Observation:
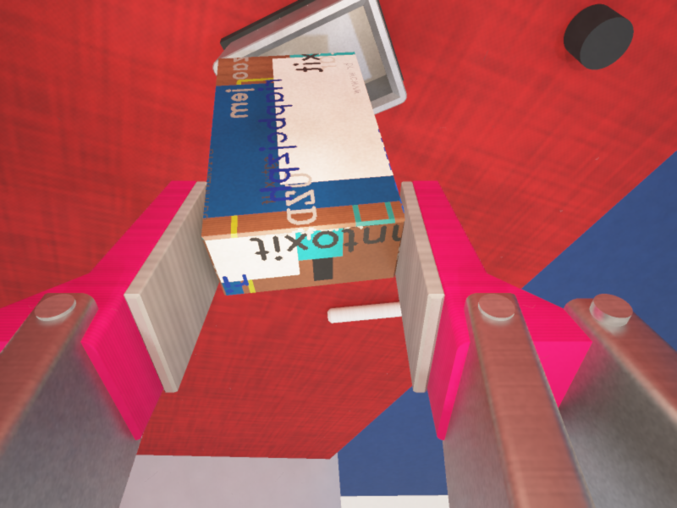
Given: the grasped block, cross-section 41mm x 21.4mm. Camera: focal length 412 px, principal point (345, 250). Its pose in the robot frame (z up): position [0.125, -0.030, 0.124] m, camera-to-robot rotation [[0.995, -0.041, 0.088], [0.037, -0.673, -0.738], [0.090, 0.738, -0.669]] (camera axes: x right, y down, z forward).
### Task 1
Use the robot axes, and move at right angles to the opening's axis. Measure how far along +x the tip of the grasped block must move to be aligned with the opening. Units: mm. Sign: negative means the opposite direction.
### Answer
+7
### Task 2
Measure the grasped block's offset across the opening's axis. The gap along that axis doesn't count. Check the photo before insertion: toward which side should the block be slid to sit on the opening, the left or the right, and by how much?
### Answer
The right, 7 mm
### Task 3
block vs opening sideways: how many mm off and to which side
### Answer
7 mm, left
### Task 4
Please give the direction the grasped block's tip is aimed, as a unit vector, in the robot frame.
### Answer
[-0.05, 0.07, -1.00]
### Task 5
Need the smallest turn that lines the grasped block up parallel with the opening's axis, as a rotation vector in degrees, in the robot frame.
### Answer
[-13, -7, 0]
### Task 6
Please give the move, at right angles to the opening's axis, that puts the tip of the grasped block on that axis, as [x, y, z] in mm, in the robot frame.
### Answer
[6.8, -0.6, 0.6]
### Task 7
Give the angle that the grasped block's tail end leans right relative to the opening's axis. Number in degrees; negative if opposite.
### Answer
+10
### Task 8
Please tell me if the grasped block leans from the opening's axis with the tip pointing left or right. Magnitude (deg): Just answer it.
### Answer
Left, 10 degrees
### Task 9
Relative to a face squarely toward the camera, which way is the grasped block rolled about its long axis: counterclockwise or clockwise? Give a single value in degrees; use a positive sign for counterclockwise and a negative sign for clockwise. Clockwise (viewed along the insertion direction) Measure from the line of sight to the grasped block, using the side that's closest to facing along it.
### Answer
-1
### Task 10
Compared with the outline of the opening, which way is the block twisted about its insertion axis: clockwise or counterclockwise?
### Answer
It's twisted clockwise.
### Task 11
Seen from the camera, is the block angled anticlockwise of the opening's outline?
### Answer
No
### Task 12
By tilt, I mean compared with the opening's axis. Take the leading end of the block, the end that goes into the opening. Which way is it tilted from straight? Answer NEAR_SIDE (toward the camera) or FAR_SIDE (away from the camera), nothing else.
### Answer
NEAR_SIDE
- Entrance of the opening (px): (312, 83)
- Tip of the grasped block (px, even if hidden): (290, 86)
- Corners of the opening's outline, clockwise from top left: (227, 71), (363, 6), (393, 94), (270, 146)
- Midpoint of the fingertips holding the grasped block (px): (307, 226)
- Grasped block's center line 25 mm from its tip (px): (295, 133)
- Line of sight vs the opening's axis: 17 degrees
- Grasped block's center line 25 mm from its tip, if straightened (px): (283, 115)
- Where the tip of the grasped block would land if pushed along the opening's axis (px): (291, 81)
